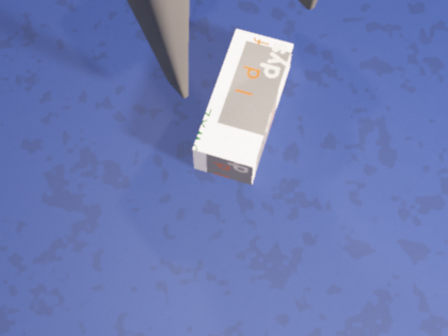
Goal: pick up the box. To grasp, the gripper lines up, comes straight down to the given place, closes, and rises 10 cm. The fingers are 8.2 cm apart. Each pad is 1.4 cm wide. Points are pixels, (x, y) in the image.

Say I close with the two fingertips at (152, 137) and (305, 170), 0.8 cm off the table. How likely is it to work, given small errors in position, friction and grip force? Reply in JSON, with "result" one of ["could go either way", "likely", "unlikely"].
{"result": "likely"}
